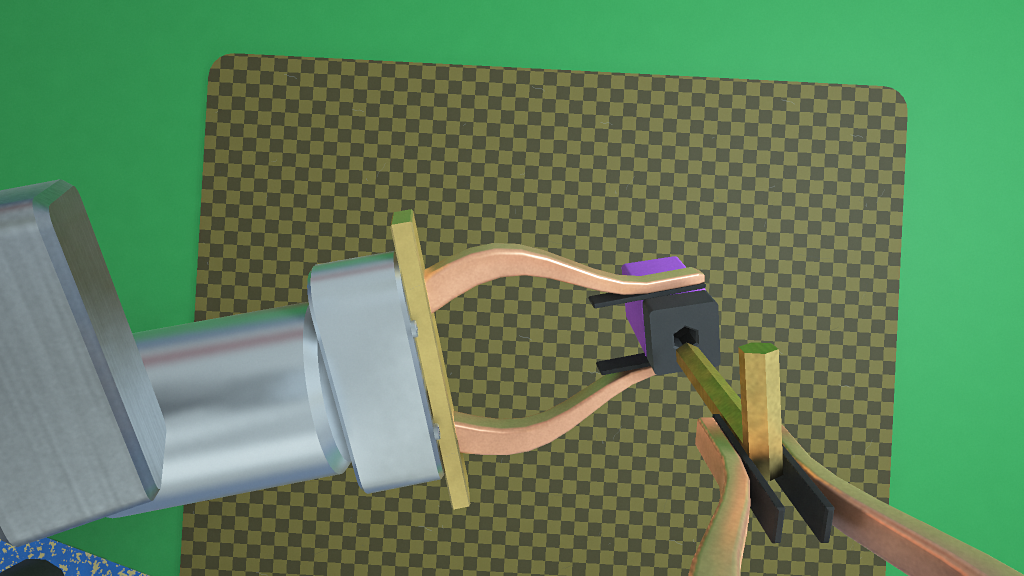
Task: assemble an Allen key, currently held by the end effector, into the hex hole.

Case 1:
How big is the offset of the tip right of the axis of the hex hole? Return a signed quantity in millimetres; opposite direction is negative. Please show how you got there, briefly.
Tip at x=686, y=354, hex hole at x=685, y=339
Gap along the axis ≈ 9.1 mm
Pushed straight in, it lands at x=678, y=340
Its miss has a component of 7.4 px left
Scale that way ≈ 3.39 px/mm
Offset = 7.4 / 3.39 = 2.2 mm
Final answer: -2.2

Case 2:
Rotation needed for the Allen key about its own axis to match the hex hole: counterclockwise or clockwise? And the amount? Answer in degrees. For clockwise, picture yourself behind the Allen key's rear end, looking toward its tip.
Counterclockwise, 2°

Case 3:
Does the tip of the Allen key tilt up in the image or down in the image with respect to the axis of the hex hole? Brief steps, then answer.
Tip at x=686, y=354
50 mm back along its center line: x=744, y=430
If it were straight, that would be at x=754, y=460
The difference has a component of 28.9 px up in the image
At about 4.15 px/mm, that's 28.9 / 4.15 = 7.0 mm
Its rear end leans asin(7.0 / 50) = 8° that way, so its tip points down in the image
Final answer: Down
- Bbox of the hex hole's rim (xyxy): [674, 328, 696, 350]
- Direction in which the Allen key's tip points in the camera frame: [0.02, -0.22, 0.98]
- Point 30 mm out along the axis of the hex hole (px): x=719, y=389
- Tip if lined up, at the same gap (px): x=694, y=352
